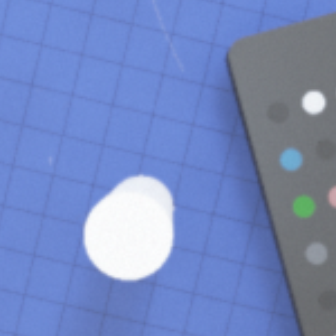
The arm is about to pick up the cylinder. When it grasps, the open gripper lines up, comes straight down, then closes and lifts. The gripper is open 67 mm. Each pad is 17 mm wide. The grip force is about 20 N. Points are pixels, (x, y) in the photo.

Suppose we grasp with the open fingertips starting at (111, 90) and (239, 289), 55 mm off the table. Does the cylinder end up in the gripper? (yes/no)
no
